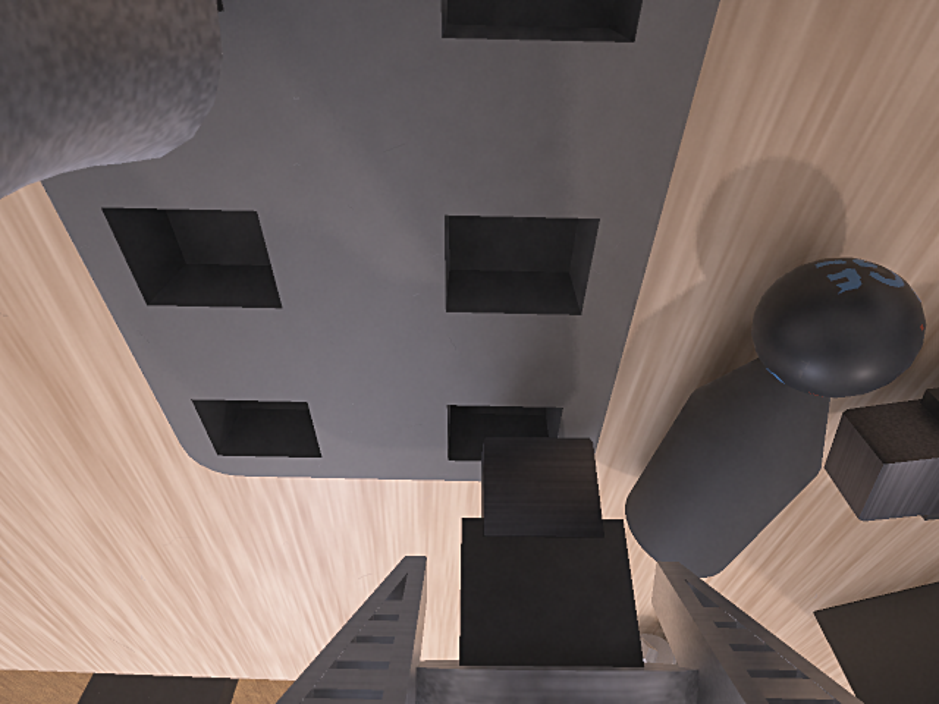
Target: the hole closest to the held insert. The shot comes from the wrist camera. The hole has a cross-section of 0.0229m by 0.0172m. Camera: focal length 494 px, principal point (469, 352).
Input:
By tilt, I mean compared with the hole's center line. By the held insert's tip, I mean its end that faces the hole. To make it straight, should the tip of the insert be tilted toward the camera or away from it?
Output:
The tip should be tilted 20.9° away from the camera.
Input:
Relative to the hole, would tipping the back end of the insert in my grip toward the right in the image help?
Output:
Yes
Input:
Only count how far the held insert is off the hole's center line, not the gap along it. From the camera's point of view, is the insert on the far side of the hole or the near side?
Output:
The near side
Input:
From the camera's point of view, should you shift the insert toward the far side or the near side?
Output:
The far side
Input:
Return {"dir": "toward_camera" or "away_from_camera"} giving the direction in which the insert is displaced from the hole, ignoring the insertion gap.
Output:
{"dir": "toward_camera"}
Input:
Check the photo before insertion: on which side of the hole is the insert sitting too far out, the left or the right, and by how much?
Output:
The right, 6 mm
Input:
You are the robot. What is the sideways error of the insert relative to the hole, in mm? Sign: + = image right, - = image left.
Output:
+6 mm
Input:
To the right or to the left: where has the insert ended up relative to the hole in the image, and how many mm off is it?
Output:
To the right, 6 mm
